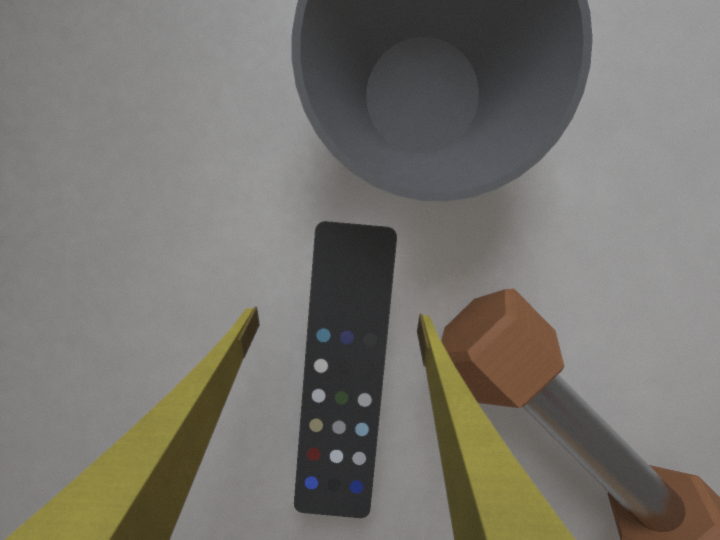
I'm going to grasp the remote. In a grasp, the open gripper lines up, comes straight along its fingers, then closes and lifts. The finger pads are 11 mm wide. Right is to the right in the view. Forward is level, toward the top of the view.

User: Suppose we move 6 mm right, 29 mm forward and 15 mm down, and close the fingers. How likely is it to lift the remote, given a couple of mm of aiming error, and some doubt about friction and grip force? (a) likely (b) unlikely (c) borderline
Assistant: c

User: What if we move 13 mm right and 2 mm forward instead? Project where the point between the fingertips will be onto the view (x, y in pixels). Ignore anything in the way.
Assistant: (366, 314)

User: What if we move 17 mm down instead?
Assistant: (340, 311)

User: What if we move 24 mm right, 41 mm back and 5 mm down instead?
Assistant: (388, 399)

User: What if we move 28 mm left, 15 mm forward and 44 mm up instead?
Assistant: (241, 305)

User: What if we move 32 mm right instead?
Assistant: (408, 319)

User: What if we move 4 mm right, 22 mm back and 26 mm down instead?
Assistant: (350, 347)
